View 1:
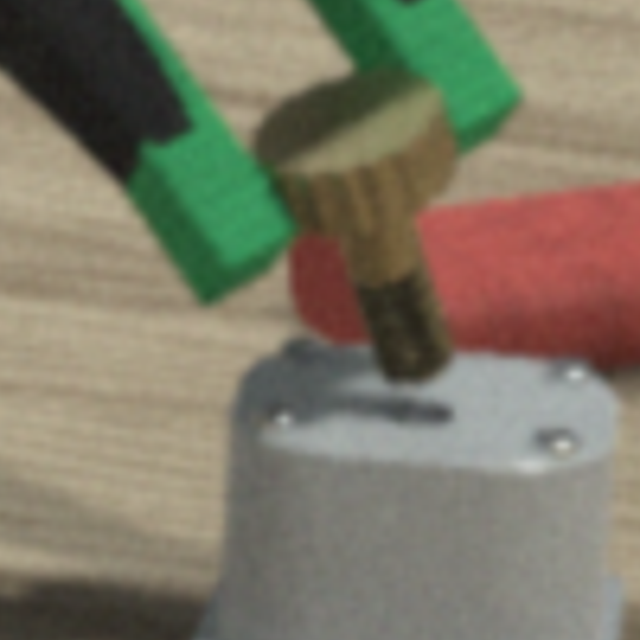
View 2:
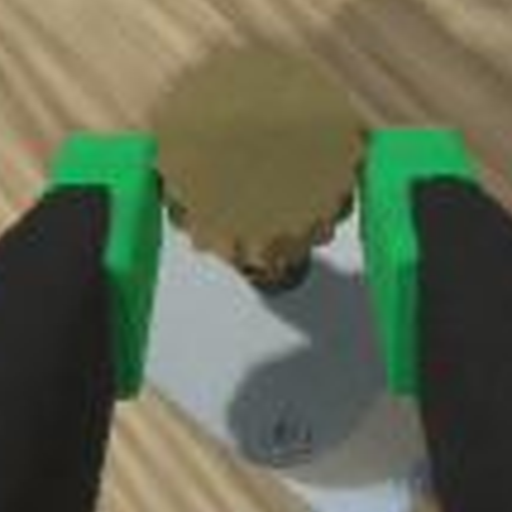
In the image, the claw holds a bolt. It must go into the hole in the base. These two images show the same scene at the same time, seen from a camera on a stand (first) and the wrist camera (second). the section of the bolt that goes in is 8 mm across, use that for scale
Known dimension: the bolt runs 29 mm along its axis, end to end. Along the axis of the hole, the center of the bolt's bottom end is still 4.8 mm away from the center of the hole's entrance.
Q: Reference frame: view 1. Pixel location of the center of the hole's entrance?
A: x=414, y=412

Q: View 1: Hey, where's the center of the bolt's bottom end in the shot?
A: x=417, y=366

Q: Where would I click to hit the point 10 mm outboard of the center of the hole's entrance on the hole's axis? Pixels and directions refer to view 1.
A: x=420, y=317

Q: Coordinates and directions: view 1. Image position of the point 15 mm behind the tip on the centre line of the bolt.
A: x=380, y=241

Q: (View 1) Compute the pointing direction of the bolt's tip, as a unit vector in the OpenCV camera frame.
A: [0.24, 0.82, 0.52]

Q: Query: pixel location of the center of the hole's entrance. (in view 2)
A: x=276, y=260

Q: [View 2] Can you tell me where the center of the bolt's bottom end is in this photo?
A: x=260, y=247

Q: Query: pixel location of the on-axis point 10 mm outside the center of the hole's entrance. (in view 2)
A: x=241, y=233

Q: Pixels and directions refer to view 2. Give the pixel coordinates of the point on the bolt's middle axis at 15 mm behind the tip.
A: x=259, y=197

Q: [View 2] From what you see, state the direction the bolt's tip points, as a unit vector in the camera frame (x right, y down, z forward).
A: [0.02, 0.41, 0.91]

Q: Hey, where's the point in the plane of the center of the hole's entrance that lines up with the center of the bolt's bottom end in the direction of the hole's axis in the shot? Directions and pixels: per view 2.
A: x=276, y=259

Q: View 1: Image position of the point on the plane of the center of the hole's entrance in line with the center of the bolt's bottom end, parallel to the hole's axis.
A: x=415, y=412

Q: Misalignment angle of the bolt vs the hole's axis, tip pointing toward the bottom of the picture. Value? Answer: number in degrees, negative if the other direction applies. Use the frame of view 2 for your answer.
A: 1

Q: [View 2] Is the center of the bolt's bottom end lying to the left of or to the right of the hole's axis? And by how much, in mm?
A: 0.0 mm

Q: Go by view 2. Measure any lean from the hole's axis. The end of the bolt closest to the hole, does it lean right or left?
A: It leans left.

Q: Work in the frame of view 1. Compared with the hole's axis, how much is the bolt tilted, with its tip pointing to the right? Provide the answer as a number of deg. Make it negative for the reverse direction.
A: 17
